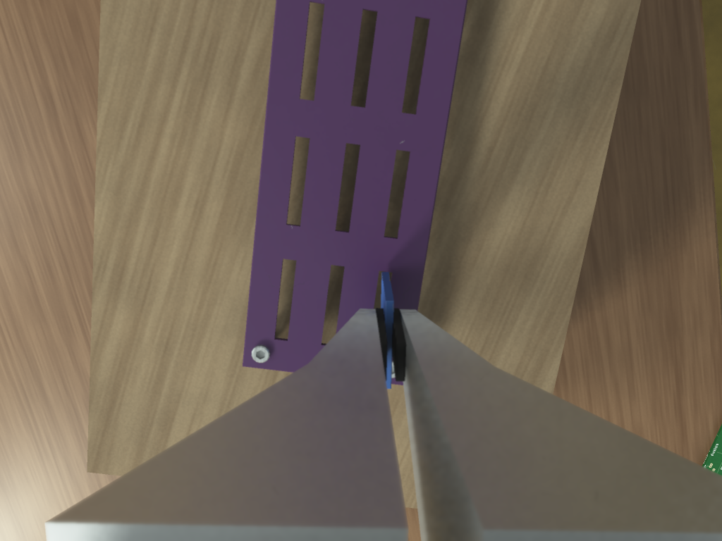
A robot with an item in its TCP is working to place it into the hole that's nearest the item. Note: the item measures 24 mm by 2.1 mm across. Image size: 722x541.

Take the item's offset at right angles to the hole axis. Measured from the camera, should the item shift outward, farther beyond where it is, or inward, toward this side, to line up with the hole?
Outward

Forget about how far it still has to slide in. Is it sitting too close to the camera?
Yes

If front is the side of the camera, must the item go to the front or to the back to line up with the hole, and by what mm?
To the back, 1.1 mm.

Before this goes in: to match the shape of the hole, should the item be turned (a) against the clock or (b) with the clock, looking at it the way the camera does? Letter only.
b

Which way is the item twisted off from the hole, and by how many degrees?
Counterclockwise, 6.5°

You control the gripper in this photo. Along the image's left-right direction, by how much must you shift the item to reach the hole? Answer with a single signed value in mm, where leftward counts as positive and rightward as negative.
+1.4 mm
